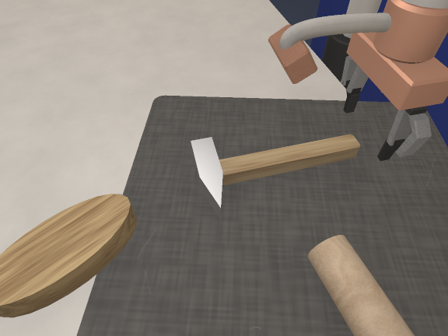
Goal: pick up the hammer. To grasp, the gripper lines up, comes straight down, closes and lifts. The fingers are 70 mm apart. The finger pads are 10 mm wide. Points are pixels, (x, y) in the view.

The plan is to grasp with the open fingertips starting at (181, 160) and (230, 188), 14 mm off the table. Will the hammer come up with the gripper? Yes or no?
Yes
